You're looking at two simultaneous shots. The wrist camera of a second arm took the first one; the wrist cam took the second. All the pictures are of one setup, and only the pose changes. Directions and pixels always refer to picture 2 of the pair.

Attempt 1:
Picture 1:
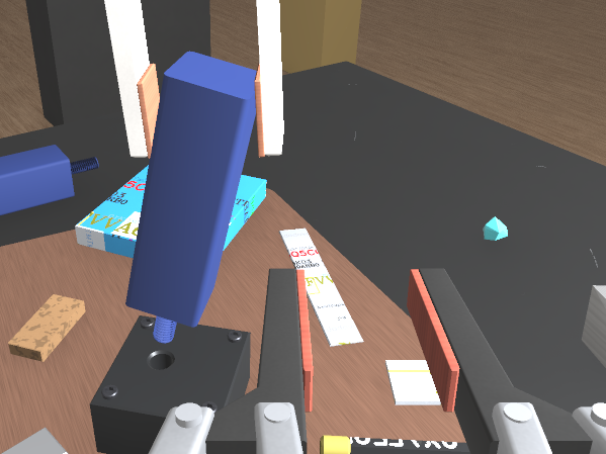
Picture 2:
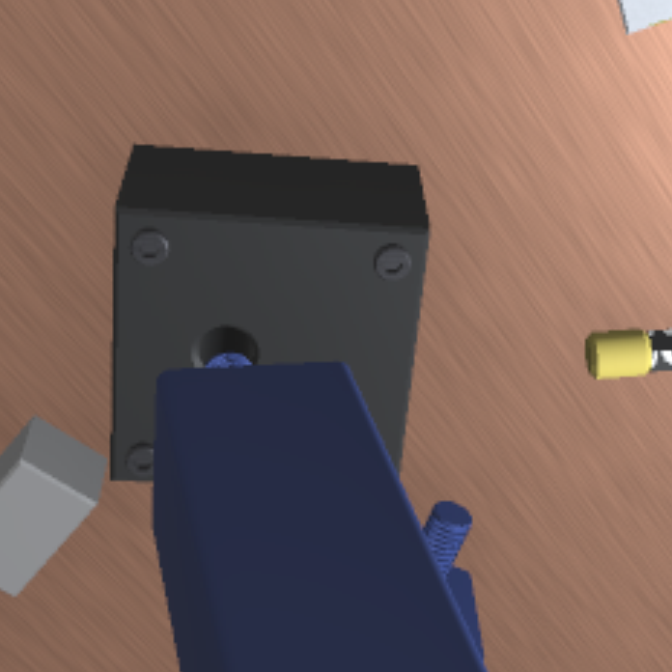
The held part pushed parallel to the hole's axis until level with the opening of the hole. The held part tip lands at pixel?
(230, 340)

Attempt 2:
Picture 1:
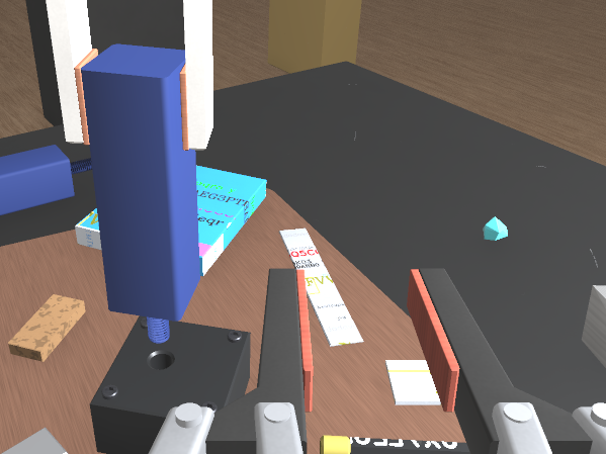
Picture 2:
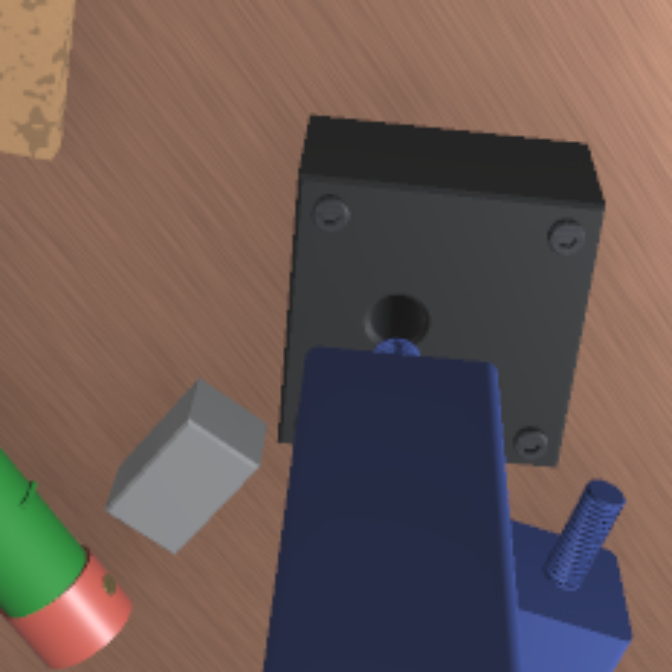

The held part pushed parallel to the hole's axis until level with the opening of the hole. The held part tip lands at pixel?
(396, 321)
